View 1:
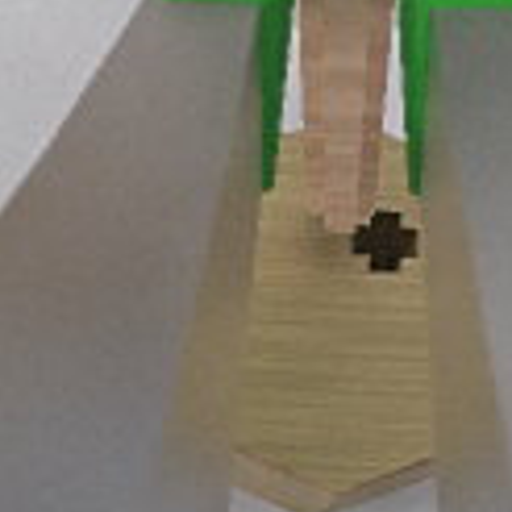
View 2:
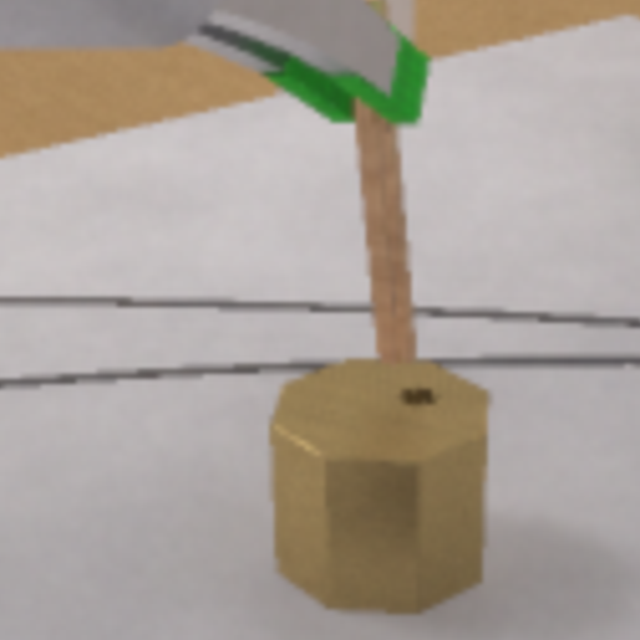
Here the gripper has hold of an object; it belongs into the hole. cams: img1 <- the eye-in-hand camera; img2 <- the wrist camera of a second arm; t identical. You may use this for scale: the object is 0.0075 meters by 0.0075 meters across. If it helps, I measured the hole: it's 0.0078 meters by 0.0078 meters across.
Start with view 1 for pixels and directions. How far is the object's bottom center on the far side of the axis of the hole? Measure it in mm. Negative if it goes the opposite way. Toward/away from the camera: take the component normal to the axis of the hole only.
0.3
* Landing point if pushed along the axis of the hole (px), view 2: (397, 386)
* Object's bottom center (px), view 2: (397, 357)
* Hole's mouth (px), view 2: (418, 396)

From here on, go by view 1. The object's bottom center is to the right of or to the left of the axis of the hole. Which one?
Left

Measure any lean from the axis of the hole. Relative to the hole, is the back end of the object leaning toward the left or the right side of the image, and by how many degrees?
Toward the left side, 5 degrees

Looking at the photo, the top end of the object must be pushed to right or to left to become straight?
right
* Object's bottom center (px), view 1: (340, 201)
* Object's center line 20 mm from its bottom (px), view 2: (389, 265)
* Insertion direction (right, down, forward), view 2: [0.03, 0.87, 0.50]
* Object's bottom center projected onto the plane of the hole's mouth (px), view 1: (335, 220)
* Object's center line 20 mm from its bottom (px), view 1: (342, 131)
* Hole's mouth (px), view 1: (385, 241)
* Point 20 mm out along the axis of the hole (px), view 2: (419, 307)
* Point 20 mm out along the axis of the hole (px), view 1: (412, 181)
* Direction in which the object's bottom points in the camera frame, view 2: [0.11, 0.88, 0.45]
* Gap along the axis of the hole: 6.7 mm
